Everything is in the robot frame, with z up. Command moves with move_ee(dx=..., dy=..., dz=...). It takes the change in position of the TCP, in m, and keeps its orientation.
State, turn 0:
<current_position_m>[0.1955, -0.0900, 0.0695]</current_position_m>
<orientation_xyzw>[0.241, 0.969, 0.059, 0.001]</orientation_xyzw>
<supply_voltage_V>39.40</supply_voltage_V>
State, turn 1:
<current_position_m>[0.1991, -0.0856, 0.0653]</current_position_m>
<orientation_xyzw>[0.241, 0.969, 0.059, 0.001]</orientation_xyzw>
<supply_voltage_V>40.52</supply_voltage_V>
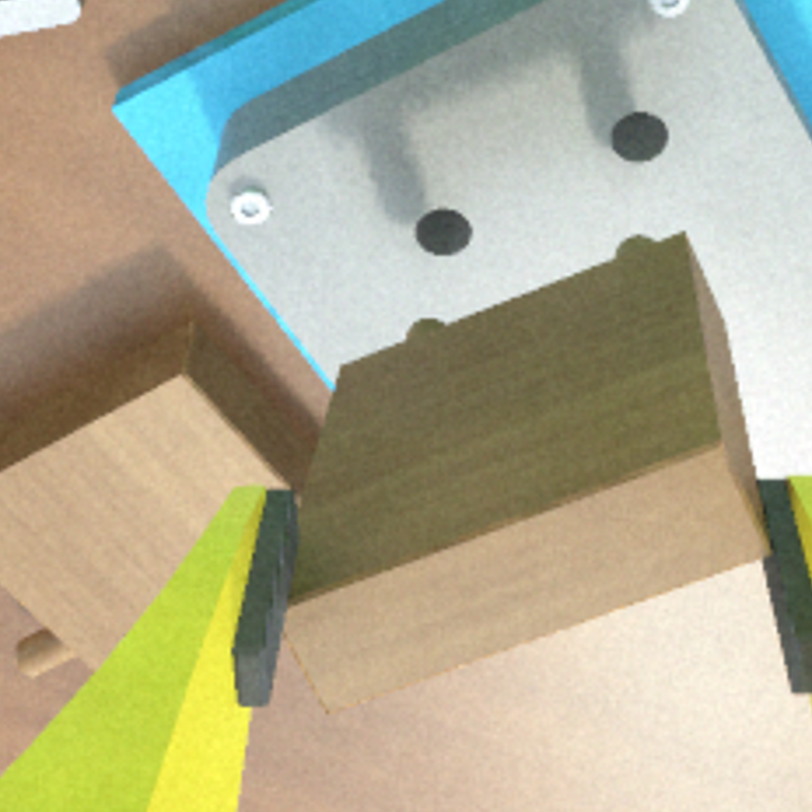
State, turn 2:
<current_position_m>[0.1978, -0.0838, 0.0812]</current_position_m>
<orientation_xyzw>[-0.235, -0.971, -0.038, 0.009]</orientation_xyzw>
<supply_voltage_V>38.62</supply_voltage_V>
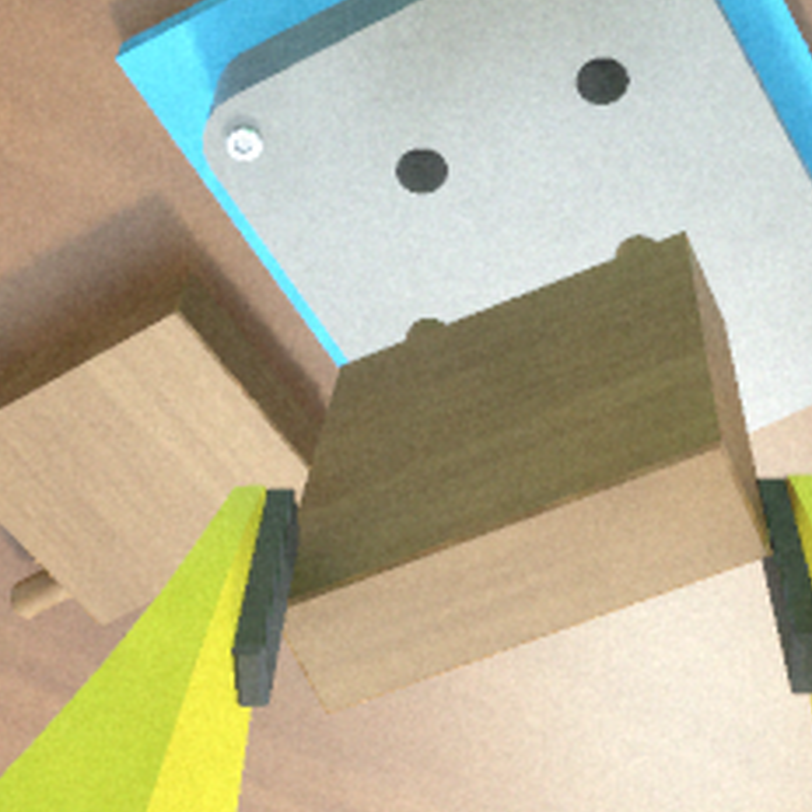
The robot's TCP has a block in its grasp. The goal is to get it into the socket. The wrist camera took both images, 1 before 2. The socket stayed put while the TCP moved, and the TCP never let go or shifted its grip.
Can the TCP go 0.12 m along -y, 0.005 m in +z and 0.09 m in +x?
move_ee(dx=0.0900, dy=-0.1200, dz=0.0050)
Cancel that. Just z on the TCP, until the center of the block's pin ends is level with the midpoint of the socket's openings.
move_ee(dx=0.0000, dy=0.0000, dz=-0.0238)
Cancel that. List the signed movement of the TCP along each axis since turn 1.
[-0.0013, 0.0018, 0.0159]
